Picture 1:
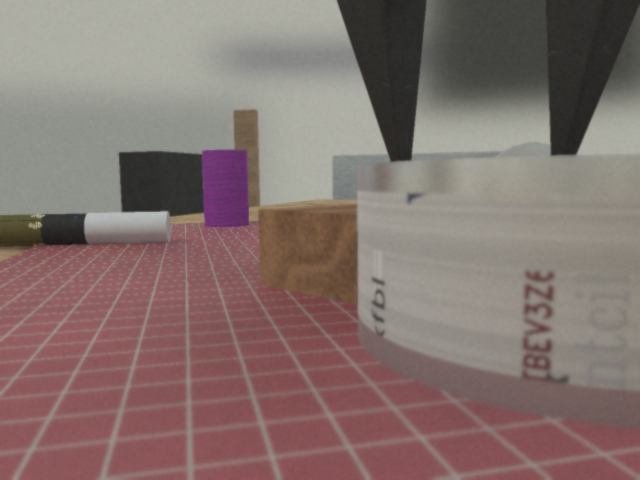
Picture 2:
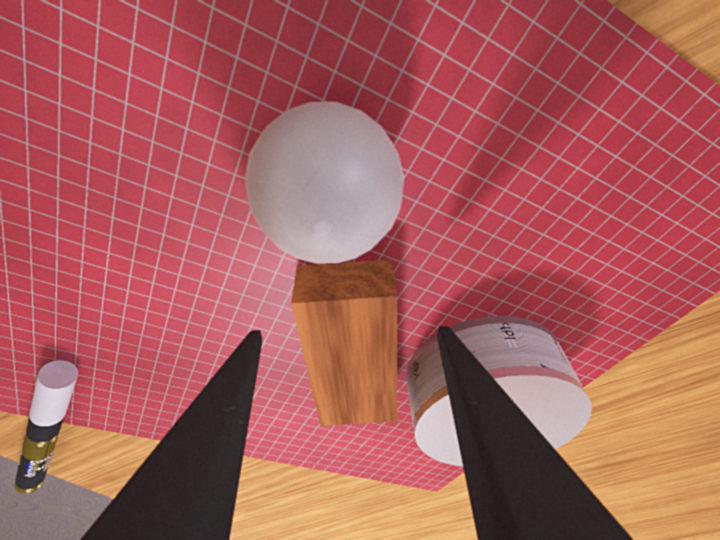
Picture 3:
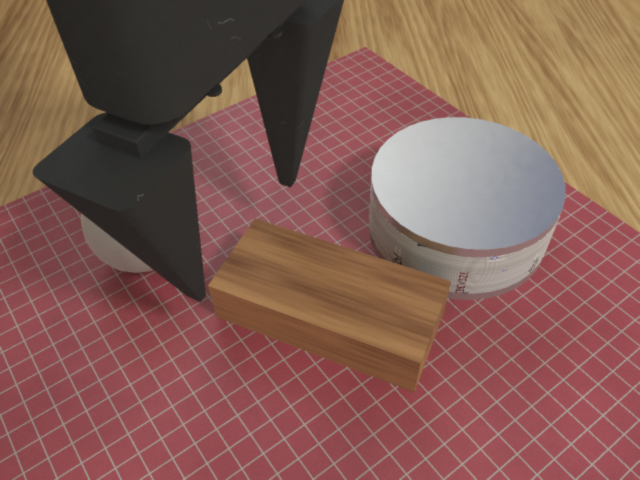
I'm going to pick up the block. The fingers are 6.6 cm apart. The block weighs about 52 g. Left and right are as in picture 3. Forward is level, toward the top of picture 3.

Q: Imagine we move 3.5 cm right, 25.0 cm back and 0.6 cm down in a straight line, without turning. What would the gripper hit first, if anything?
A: Nothing
